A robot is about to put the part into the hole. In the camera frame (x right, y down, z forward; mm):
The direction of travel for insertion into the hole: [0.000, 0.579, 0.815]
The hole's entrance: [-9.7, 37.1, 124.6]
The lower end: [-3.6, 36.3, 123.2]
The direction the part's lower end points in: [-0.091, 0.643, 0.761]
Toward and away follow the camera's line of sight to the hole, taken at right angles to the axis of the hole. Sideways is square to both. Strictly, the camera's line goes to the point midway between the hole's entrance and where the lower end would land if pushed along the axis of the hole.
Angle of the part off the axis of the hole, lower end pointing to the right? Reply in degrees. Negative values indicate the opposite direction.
-6
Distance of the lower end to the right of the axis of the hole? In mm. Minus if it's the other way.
6.0
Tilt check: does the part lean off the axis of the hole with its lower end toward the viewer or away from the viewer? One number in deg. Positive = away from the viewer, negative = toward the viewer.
-4
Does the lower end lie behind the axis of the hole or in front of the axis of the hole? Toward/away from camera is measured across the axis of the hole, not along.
in front
